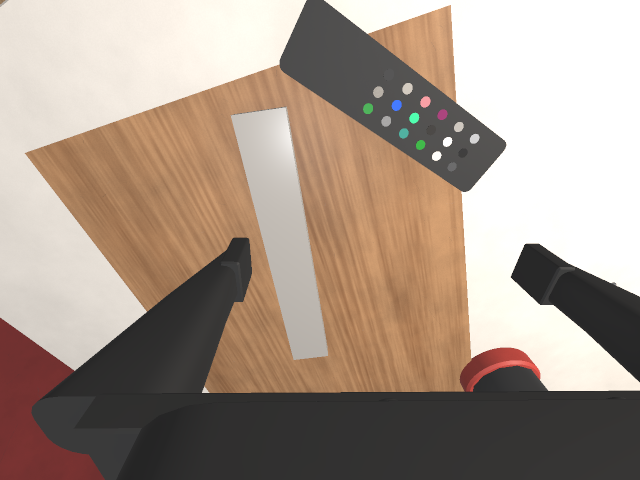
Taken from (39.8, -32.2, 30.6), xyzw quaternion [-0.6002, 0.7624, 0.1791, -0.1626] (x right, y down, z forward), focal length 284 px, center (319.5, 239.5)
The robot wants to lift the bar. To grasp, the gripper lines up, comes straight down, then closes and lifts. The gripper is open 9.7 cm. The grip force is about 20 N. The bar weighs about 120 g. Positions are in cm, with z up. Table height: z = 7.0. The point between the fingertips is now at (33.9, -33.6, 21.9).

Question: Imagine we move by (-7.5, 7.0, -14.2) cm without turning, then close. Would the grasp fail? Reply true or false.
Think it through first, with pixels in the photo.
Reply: Open fingertips: (234, 260) and (337, 262)
Their height above the table: 0.7 cm
Way in: clear.
The fingers overlap it by 0.6 cm from their tips.
Width at the pads: 4.2 cm
Once gripped, the pads press on it about 10° from head-on.
Weight: about 120 g
Center of mass: (290, 259), 0.2 cm horizontally from the middle of where it's gripped
The pads can hold that.
Answer: false
